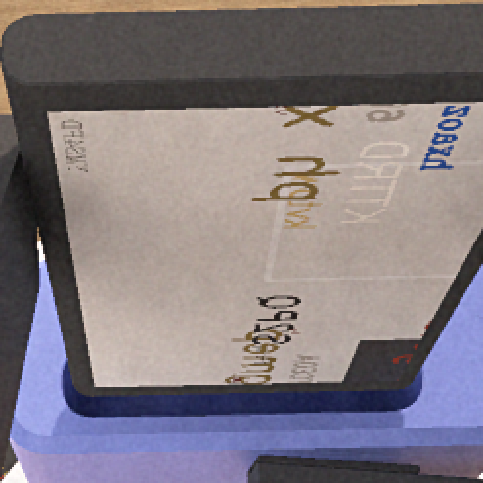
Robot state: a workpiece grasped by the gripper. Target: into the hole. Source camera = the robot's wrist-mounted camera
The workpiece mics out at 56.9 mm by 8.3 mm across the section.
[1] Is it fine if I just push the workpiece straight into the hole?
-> Yes. It's lined up and straight, so push it straight in.
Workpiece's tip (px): (243, 369)
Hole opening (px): (241, 377)
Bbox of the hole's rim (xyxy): [61, 338, 426, 417]
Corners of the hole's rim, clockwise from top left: (63, 346), (416, 338), (426, 409), (61, 417)
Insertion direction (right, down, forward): [0.02, 0.49, 0.87]
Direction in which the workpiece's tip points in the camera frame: [0.02, 0.49, 0.87]
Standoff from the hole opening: 4 mm
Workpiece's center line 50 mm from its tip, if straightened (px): (265, 244)
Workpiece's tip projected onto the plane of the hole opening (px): (241, 377)
